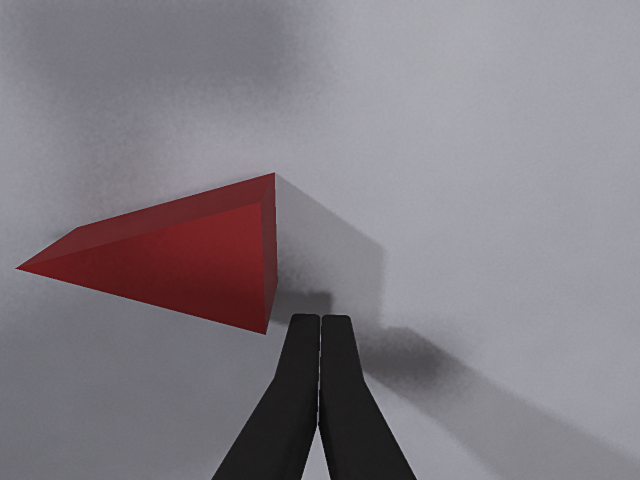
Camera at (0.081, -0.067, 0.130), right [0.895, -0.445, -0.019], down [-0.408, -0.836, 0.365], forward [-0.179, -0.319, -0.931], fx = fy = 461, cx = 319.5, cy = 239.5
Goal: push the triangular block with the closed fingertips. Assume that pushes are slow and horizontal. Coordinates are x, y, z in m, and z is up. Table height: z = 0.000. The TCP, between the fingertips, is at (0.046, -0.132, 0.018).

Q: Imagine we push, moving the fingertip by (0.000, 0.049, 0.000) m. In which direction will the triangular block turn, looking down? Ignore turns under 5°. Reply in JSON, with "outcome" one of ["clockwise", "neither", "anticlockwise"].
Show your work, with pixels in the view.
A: The push goes from (320, 339) to (231, 190).
In the view, it goes mostly up.
The center of mass is at (196, 247). Projected to the push's height, it's at (192, 253).
The push's line passes right of the center of mass.
Pushing up, right of the center of mass, turns it counterclockwise.
Answer: {"outcome": "anticlockwise"}

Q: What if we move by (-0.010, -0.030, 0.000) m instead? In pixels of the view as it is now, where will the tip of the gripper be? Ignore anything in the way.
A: (336, 425)
